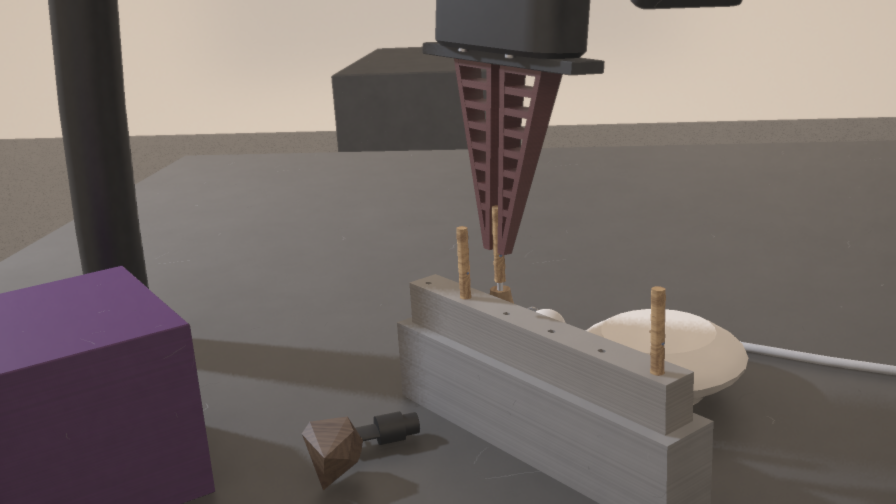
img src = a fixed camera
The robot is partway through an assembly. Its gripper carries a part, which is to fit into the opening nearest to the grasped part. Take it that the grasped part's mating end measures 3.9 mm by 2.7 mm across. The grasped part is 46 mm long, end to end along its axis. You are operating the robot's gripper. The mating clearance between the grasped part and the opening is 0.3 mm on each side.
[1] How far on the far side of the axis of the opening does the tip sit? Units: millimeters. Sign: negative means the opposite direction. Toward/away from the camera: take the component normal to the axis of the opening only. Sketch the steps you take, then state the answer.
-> Tip at (500, 289), opening at (506, 313)
Gap along the axis ≈ 12.8 mm
Pushed straight in, it lands at (501, 312)
Its miss has a component of 1.3 px farther from the camera
Scale that way ≈ 0.72 px/mm
Offset = 1.3 / 0.72 = 1.8 mm
Final answer: 1.8
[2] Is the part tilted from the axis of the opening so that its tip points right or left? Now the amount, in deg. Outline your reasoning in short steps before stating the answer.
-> Tip at (500, 289)
30 mm back along its center line: (498, 236)
If it were straight, that would be at (498, 235)
The difference has a component of 0.4 px right
At about 1.95 px/mm, that's 0.4 / 1.95 = 0.2 mm
Its rear end leans asin(0.2 / 30) = 0° that way
Final answer: 0 deg
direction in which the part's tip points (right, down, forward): [0.05, 0.93, 0.35]
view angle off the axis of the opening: 68 deg
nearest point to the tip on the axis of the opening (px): (505, 290)
